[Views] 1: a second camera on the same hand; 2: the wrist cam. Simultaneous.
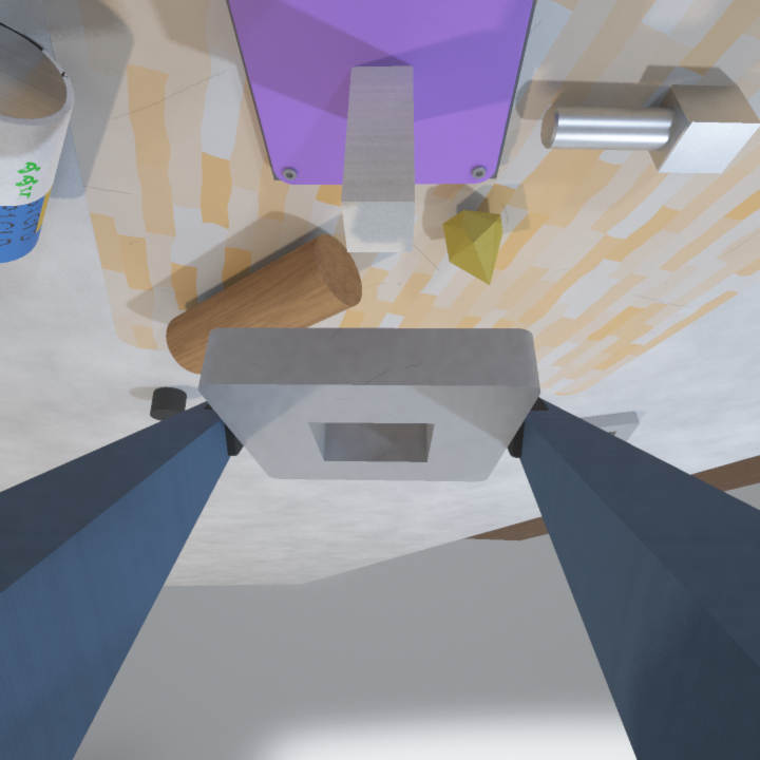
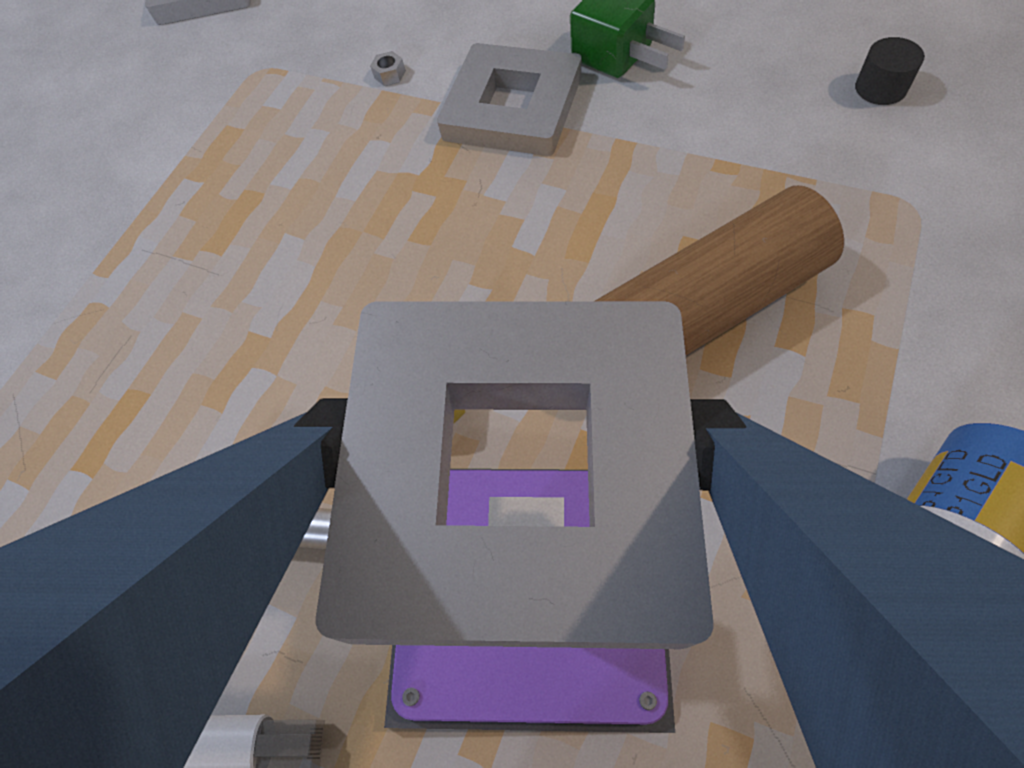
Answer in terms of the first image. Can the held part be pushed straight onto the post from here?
Yes. It's lined up and straight, so push it straight on.
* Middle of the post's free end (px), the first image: (379, 228)
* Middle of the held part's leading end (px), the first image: (374, 396)
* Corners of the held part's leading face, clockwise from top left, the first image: (205, 326), (536, 327), (482, 441), (275, 439)
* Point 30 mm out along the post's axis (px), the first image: (375, 336)
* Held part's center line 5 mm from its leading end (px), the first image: (374, 420)
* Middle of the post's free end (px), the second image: (526, 534)
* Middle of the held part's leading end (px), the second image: (518, 473)
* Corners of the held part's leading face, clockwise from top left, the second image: (376, 332), (668, 333), (698, 649), (334, 644)
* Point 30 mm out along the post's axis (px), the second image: (522, 494)
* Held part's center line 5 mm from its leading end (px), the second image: (517, 462)
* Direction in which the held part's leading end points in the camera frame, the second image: [0.02, 0.44, 0.90]
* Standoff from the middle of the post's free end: 44 mm
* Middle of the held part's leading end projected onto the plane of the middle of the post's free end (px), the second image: (525, 538)
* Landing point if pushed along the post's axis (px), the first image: (379, 225)
